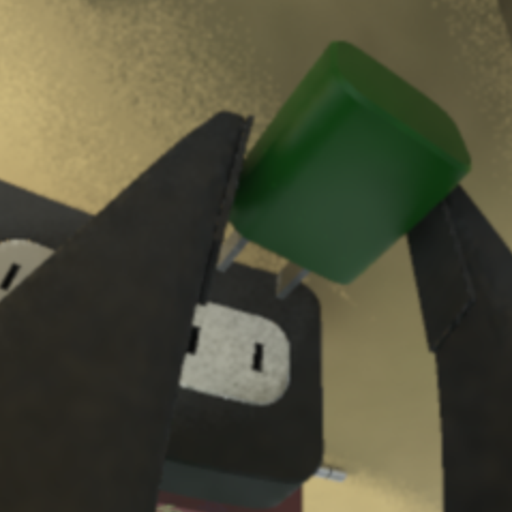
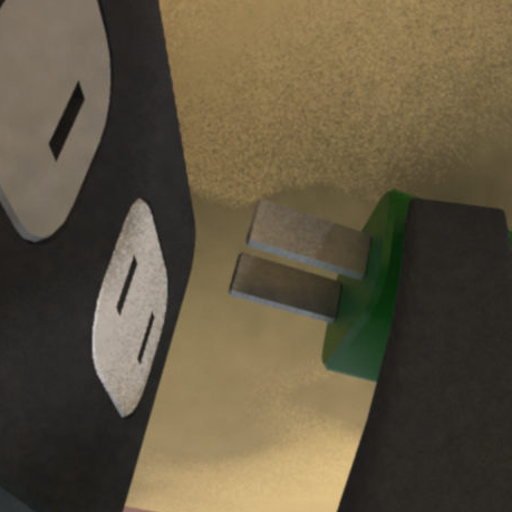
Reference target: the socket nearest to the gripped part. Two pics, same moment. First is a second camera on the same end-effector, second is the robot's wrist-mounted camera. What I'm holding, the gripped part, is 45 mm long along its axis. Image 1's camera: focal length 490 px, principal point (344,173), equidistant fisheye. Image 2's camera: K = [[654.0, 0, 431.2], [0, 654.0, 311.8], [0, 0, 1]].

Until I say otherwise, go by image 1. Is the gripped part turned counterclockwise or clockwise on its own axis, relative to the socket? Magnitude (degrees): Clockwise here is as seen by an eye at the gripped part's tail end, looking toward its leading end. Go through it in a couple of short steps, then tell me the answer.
Across its leading end, its midline runs from (218,257) to (282,288)
Matched to the socket, that would run from (218,258) to (282,288)
So it's rolled about 1° clockwise
Answer: clockwise, 1°
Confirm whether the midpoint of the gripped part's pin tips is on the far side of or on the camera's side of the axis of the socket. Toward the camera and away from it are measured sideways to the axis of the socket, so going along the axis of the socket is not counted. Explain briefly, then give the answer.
Image 1: leading end at (251,273), socket at (226,348)
Image 2: leading end at (241,248), socket at (137,313)
Let g be the gap along the axis, d the offset away from image 1's camera, and s the offset to the right in image 1
s ≈ -1.6 mm
In image 1 it looks 15.2 mm out along the axis: 0.58 g + 0.81 d + 0.01 s = 15.2
In image 2 it looks 10.9 mm out along the axis: 0.97 g + 0.16 d + 0.2 s = 10.9
Solving: g = 9.6 mm, d = 11.9 mm
Answer: far side
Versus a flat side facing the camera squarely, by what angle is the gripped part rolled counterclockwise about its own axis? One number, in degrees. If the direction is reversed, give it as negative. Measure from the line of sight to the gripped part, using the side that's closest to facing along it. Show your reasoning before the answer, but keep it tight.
Across its leading end, its midline runs from (218,257) to (282,288)
Square to the camera, that would run from (223,248) to (279,298)
So it's rolled about 23° counterclockwise
Answer: 23
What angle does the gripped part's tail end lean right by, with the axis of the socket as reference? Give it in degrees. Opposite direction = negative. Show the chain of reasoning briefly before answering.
Leading end at (251,273)
30 mm back along its center line: (344,168)
If it were straight, that would be at (309,149)
The difference has a component of 40.2 px right
At about 6.36 px/mm, that's 40.2 / 6.36 = 6.3 mm
Its tail end leans asin(6.3 / 30) = 12° that way, so its leading end points left
Answer: 12
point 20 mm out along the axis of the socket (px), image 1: (256,283)
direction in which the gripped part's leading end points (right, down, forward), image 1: [-0.59, 0.66, 0.45]
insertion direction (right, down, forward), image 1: [-0.41, 0.76, 0.50]
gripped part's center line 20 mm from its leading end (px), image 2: (385,291)
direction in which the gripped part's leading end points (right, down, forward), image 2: [-0.91, -0.27, -0.32]
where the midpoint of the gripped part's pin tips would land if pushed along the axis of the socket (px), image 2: (164,236)
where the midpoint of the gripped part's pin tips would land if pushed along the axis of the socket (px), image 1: (237,303)
